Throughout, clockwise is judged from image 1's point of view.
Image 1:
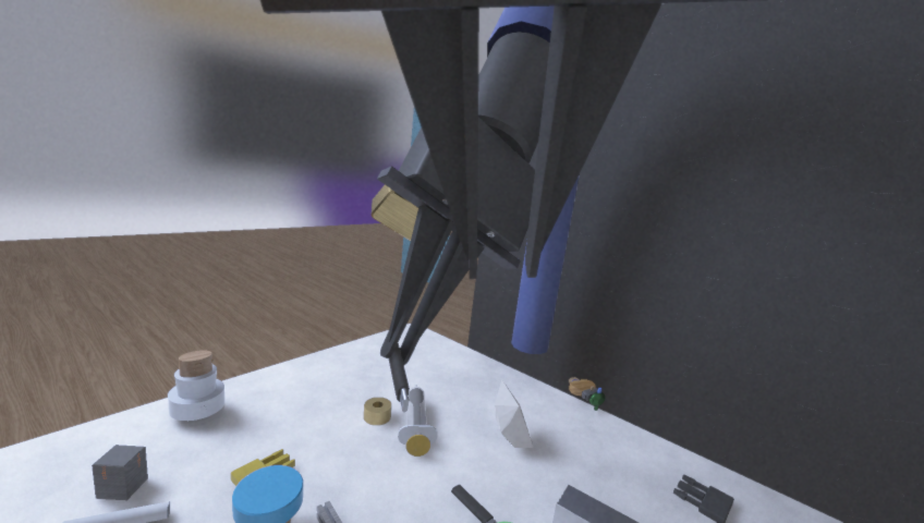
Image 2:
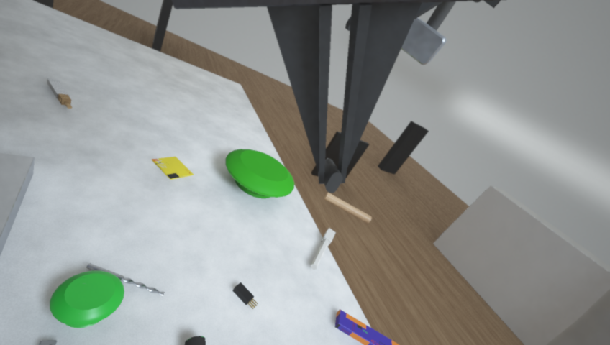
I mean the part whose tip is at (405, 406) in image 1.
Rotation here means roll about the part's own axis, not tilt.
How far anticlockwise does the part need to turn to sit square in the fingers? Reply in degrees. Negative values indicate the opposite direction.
-31

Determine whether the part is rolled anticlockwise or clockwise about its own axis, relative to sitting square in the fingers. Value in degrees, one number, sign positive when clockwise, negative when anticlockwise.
-31
